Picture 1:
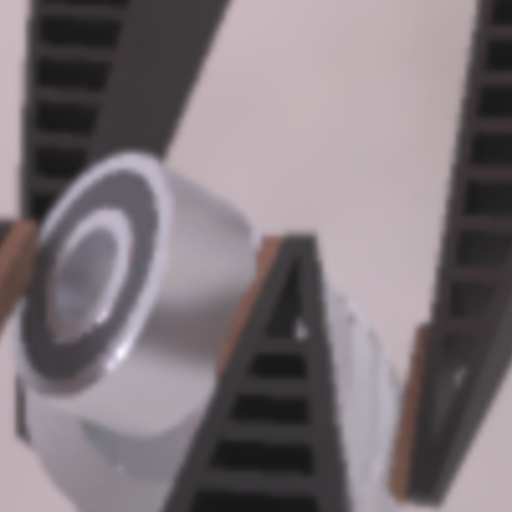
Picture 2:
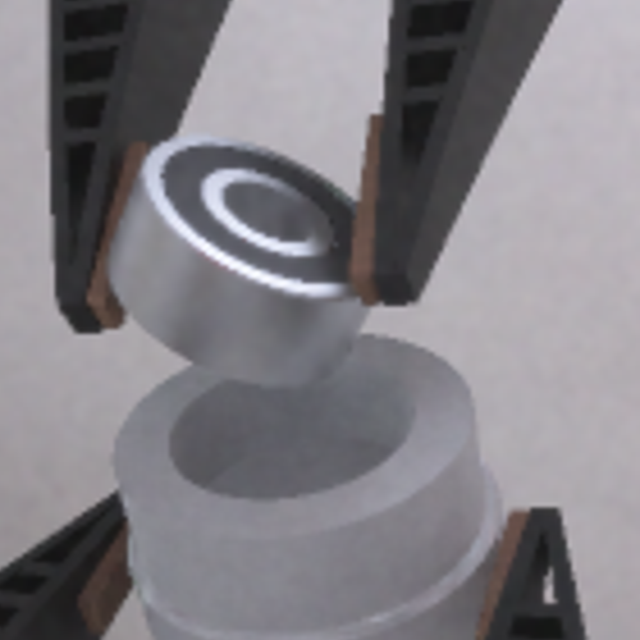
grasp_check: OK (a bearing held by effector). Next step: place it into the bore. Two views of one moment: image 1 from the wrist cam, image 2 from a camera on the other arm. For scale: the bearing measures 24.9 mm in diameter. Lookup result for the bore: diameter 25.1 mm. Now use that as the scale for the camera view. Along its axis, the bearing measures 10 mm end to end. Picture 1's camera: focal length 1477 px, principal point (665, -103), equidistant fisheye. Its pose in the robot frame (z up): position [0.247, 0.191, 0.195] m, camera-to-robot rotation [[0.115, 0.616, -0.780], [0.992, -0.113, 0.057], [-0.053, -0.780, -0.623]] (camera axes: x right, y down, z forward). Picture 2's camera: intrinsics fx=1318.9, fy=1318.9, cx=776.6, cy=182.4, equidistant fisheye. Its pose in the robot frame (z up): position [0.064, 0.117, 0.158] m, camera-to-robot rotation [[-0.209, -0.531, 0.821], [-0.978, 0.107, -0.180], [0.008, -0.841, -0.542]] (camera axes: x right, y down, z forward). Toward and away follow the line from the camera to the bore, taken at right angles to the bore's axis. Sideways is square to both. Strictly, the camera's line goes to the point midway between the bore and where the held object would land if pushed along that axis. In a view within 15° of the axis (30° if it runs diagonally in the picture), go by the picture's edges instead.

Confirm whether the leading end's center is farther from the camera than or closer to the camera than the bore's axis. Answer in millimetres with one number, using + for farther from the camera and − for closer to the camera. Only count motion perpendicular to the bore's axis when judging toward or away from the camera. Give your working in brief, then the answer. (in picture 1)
Picture 1: leading end at (169, 314), bore at (183, 372)
Picture 2: leading end at (230, 297), bore at (290, 423)
Let g be the gap along the axis, d the offset away from picture 1's camera, and s the offset to the right in picture 1
s ≈ 2.5 mm
In picture 1 it looks 5.1 mm out along the axis: 0.52 g + 0.85 d - 0.01 s = 5.1
In picture 2 it looks 12.6 mm out along the axis: 0.85 g - 0.48 d - 0.22 s = 12.6
Solving: g = 14.0 mm, d = -2.6 mm
So: -2.6
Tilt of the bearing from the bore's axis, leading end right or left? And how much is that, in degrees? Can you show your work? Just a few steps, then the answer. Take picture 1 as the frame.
Leading end at (169, 314)
10 mm back along its center line: (86, 273)
If it were straight, that would be at (132, 265)
The difference has a component of 42.0 px left
At about 10.75 px/mm, that's 42.0 / 10.75 = 3.9 mm
Its rear end leans asin(3.9 / 10) = 23° that way, so its leading end points right
So: right, 23°
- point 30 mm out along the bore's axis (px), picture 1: (72, 230)
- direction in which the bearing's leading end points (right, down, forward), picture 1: [0.57, 0.53, 0.63]
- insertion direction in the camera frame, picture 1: [0.06, 0.67, 0.74]
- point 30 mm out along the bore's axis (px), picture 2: (238, 137)
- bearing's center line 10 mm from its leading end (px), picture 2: (268, 211)
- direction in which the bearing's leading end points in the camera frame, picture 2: [-0.51, 0.81, 0.27]
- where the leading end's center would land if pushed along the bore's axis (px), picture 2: (257, 423)
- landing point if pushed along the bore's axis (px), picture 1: (215, 374)
